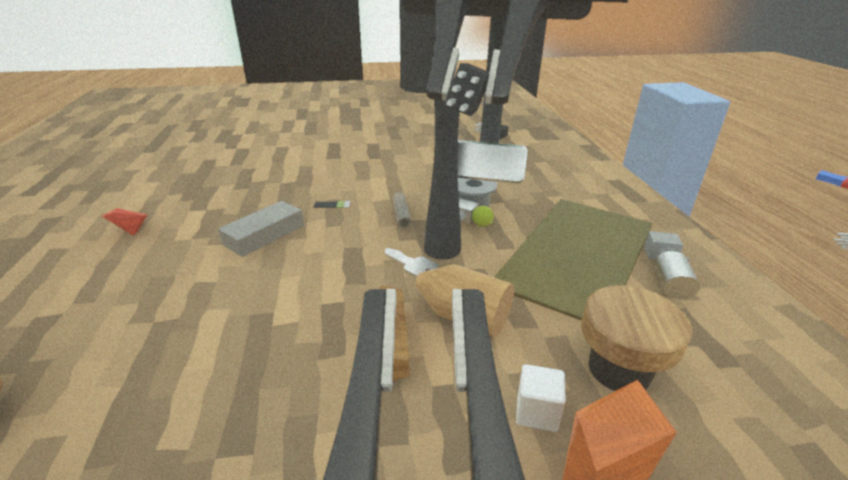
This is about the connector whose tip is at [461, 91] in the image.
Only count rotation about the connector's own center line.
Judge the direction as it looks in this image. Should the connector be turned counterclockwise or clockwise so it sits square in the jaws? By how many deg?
counterclockwise, 18°
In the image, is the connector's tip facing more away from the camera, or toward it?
toward
